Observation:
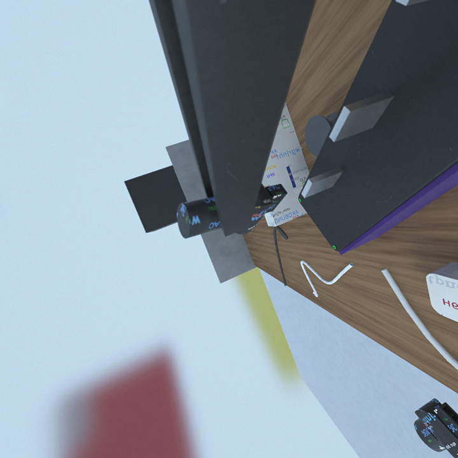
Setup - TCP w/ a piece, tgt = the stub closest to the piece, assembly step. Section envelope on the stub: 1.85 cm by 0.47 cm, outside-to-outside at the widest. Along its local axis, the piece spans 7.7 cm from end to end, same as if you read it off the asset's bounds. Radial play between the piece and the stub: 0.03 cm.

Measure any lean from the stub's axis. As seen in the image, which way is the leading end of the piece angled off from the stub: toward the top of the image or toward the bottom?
bottom
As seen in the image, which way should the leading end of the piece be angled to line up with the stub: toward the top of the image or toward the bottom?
top
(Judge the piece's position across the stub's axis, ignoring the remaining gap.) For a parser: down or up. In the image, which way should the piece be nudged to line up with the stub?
down
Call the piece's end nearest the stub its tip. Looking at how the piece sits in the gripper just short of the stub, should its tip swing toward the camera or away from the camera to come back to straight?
Its tip should swing 19° toward the camera.
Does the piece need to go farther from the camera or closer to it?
Closer to the camera, by 4.4 mm.
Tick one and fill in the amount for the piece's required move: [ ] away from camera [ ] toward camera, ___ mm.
Toward camera, 4.4 mm
